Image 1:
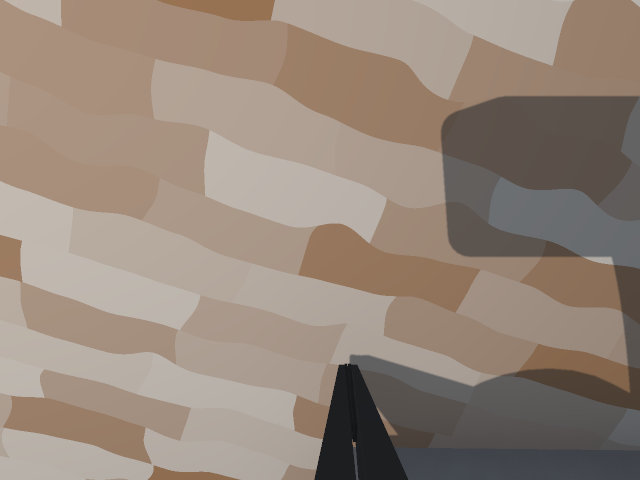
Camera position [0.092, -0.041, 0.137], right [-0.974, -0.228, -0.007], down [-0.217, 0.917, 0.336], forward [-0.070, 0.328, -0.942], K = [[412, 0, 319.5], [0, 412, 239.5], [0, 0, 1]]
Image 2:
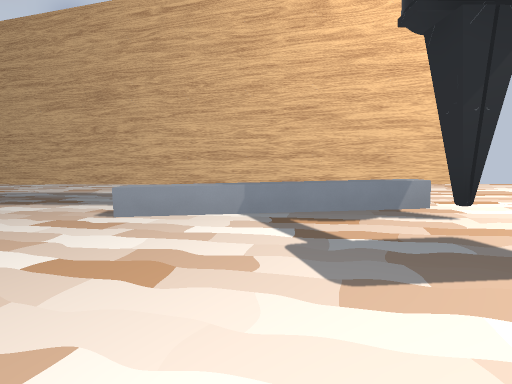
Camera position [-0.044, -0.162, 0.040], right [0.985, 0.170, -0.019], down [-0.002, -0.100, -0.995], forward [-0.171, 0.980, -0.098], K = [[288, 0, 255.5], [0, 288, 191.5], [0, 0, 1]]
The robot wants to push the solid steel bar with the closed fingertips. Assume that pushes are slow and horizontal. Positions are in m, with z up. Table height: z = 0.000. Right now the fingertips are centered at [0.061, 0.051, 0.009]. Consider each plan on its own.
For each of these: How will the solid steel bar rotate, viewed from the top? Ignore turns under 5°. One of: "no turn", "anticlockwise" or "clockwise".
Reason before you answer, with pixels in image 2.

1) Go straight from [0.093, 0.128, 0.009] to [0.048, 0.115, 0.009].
Center of mass: [274, 196]
Path: [457, 193] to [409, 195]
Looking along the push, its line passes 0.002 m left of the center of mass.
That leaves almost no lever to turn it.
Answer: no turn

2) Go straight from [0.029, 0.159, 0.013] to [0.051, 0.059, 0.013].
Center of mass: [274, 196]
Path: [375, 187] to [442, 198]
Looking along the push, its line passes 0.114 m left of the center of mass.
Pushing on the left turns it clockwise.
Answer: clockwise

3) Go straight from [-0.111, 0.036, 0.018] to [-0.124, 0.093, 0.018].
Center of mass: [274, 196]
Path: [211, 195] to [217, 188]
Looking along the push, its line passes 0.050 m left of the center of mass.
Pushing on the left turns it clockwise.
Answer: clockwise

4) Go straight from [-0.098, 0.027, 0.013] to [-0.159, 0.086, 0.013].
Center of mass: [274, 196]
Path: [225, 203] to [178, 194]
Looking along the push, its line passes 0.059 m left of the center of mass.
Pushing on the left turns it clockwise.
Answer: clockwise

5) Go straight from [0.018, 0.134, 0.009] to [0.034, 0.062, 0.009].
Center of mass: [274, 196]
Path: [369, 193] to [413, 203]
Looking along the push, its line passes 0.097 m left of the center of mass.
Pushing on the left turns it clockwise.
Answer: clockwise

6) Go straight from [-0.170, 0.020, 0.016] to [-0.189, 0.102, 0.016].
Center of mass: [274, 196]
Path: [123, 201] to [158, 190]
Looking along the push, its line passes 0.111 m left of the center of mass.
Pushing on the left turns it clockwise.
Answer: clockwise
